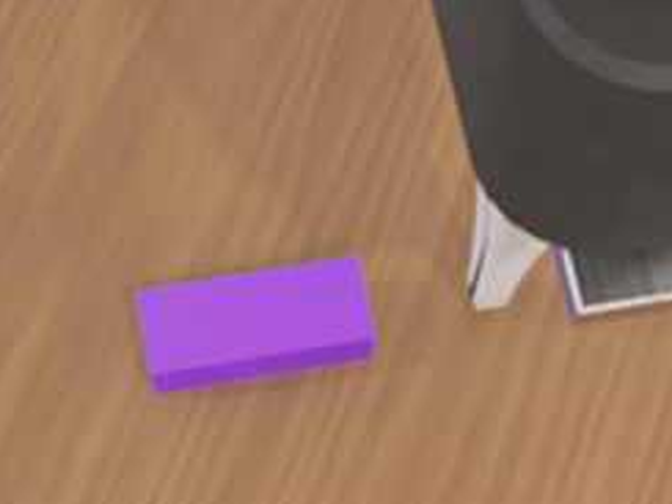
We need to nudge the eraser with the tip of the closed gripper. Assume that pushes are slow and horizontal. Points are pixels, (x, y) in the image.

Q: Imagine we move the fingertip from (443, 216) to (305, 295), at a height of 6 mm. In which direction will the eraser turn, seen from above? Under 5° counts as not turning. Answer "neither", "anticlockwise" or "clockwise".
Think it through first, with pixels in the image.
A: In the image, it goes mostly left.
The center of mass is at (256, 325).
The push's line passes through the center of mass.
Pushing left, through the center of mass, slides it with almost no turn.
Answer: neither
